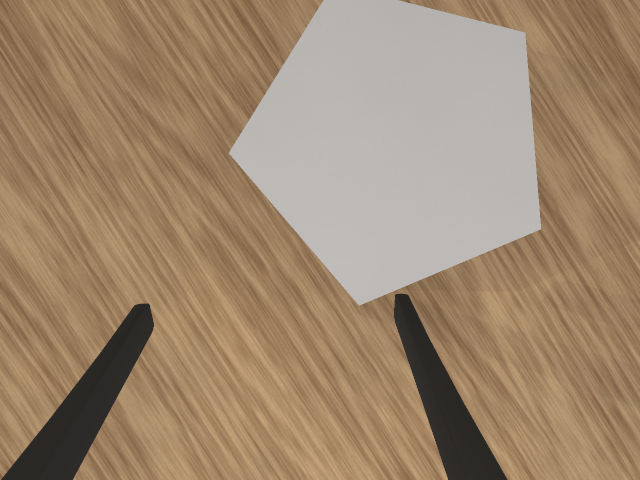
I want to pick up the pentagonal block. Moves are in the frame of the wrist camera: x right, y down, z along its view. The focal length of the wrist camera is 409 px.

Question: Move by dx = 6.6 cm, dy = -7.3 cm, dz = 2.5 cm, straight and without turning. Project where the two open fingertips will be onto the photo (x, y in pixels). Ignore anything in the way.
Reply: [389, 72] and [583, 67]

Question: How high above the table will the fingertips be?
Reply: 1.5 cm

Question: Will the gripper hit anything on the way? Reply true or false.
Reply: true
